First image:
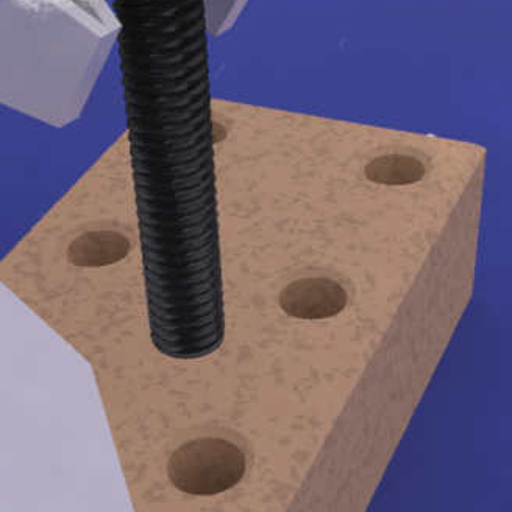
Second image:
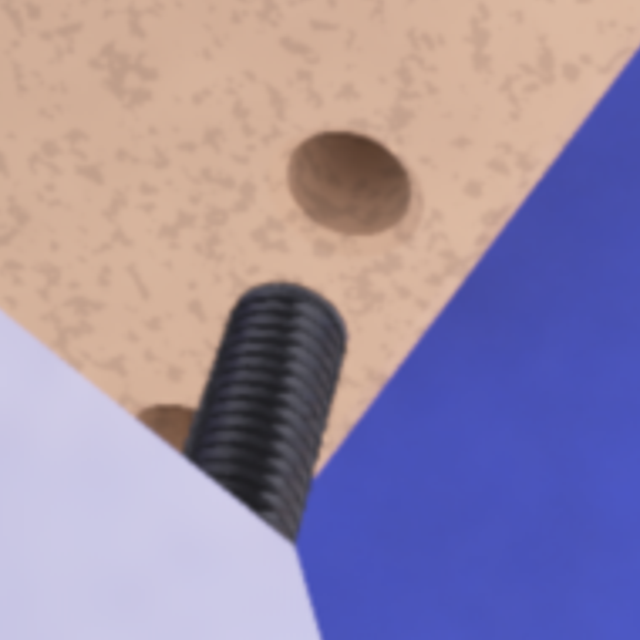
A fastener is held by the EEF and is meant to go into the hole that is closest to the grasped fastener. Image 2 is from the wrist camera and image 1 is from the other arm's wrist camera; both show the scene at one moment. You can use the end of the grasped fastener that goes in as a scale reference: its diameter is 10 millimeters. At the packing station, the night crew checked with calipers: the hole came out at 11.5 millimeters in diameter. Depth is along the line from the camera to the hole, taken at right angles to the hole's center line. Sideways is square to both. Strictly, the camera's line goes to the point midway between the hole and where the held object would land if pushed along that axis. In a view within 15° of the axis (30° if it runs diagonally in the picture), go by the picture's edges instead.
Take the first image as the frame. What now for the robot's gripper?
Move the fastener 2.3 mm toward the camera. Then slide it straight in.

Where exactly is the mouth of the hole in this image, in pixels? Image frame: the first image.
[205, 459]

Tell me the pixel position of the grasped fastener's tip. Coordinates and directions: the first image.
[188, 337]

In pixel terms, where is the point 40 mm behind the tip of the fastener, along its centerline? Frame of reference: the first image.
[162, 47]

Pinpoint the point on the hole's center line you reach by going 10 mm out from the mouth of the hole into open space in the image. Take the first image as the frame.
[199, 408]

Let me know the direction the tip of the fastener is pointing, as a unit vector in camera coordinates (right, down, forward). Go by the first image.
[0.04, 0.73, 0.68]

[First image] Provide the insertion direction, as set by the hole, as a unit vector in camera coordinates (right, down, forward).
[0.06, 0.71, 0.70]

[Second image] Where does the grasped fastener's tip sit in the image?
[290, 326]

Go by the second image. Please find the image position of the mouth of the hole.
[345, 194]

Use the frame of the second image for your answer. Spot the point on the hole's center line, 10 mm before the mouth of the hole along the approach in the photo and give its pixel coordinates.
[323, 264]

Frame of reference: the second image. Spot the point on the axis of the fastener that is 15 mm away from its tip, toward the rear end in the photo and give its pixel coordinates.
[252, 452]

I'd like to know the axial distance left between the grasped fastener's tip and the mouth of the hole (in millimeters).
21.0 mm

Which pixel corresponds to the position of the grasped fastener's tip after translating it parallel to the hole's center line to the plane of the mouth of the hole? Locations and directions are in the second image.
[340, 172]

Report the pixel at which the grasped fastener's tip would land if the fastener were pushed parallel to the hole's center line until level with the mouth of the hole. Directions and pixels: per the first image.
[201, 448]
